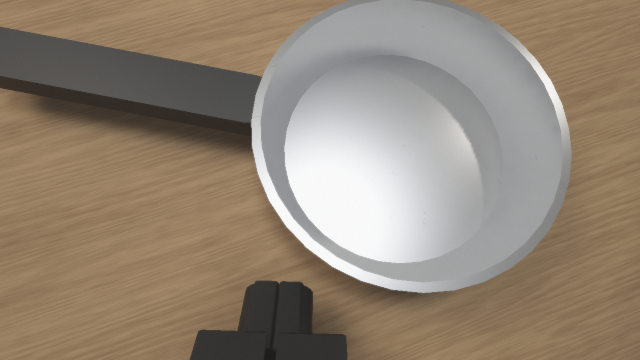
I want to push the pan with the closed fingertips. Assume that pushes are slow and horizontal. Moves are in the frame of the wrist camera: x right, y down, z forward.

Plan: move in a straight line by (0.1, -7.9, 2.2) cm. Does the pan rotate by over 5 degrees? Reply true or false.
true
